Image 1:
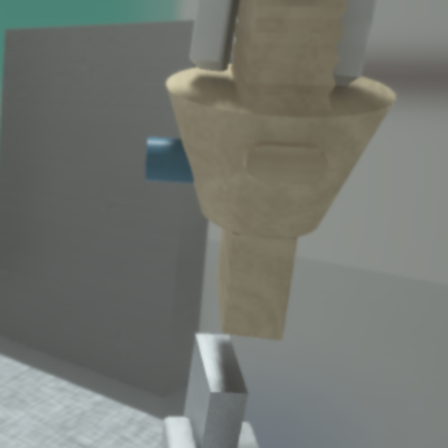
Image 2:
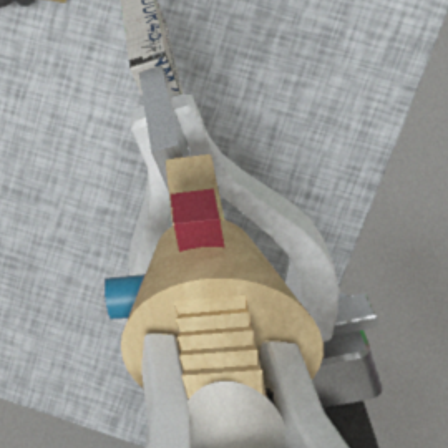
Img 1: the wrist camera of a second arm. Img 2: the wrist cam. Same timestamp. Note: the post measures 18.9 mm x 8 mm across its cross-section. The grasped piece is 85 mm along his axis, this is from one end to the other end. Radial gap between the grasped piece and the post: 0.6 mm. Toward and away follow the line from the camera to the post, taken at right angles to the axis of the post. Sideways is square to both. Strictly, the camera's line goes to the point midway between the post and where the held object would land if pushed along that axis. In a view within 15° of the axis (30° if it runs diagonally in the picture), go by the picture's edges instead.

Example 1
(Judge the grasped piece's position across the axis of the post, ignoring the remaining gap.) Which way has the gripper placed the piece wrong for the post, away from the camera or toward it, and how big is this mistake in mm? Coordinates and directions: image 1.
Away from the camera, 5.3 mm.
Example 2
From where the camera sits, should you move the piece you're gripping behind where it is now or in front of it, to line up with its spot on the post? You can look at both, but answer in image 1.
In front
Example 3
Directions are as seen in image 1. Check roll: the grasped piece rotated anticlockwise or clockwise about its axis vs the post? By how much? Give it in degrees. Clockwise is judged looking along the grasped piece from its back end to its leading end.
Clockwise, 9 degrees
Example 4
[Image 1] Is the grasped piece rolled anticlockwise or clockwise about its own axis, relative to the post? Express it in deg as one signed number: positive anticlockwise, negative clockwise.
-9
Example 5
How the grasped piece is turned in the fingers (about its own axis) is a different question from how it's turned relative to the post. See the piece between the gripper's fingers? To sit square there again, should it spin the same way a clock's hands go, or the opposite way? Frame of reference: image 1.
It should spin the same way as a clock's hands, by 15°.
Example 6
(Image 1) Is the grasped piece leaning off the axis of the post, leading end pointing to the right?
Yes
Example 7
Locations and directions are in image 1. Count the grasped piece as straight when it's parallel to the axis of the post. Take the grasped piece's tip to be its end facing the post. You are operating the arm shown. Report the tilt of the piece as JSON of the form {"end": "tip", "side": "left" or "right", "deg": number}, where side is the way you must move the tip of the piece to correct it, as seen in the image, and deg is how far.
{"end": "tip", "side": "left", "deg": 3}
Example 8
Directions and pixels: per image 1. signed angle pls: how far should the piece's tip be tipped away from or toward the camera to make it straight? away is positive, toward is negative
+3°
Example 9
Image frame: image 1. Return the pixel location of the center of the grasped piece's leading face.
(246, 306)
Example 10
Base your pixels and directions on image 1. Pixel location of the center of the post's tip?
(220, 361)
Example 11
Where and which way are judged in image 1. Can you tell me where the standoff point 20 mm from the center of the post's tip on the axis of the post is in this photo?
(232, 291)
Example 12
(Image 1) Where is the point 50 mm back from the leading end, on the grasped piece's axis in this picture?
(273, 92)
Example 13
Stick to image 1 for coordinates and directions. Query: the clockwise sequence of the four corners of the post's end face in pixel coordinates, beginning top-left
(195, 333), (229, 335), (248, 393), (210, 391)
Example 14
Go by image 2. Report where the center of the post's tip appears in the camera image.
(174, 172)
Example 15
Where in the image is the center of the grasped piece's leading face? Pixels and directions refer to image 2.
(194, 189)
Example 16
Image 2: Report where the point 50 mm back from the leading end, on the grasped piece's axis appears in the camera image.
(219, 346)
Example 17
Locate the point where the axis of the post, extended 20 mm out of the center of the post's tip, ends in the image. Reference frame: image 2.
(184, 223)
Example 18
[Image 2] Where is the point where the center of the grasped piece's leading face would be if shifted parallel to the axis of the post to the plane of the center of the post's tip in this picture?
(187, 157)
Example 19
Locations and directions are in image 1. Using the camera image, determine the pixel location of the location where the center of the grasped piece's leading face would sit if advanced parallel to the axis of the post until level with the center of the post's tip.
(238, 351)
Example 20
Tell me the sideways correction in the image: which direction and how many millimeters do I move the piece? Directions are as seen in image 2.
Left, 4.4 mm
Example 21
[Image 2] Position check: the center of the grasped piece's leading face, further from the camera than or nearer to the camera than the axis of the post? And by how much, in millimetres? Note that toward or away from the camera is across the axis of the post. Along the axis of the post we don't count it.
Nearer, 4.6 mm
